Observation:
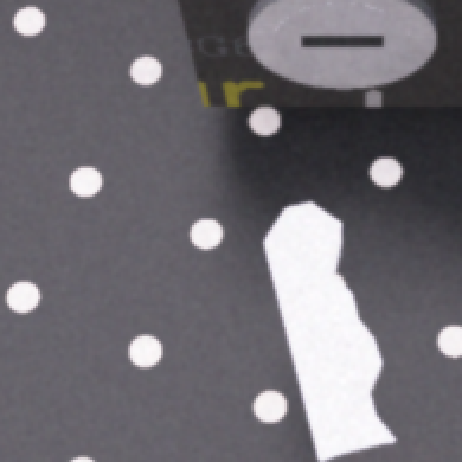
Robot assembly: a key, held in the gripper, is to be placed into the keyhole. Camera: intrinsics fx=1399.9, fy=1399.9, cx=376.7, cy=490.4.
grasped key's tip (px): (299, 209)
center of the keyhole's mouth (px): (342, 41)
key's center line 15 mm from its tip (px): (333, 341)
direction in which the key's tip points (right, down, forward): [-0.25, -0.94, 0.21]
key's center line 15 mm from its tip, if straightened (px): (297, 346)
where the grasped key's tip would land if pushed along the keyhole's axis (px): (301, 39)

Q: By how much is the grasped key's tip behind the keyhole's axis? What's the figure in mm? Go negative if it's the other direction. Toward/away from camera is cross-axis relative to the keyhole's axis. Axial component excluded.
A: -0.2

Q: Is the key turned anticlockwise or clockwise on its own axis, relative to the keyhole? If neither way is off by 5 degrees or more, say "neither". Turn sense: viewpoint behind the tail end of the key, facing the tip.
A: neither
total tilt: 14 degrees
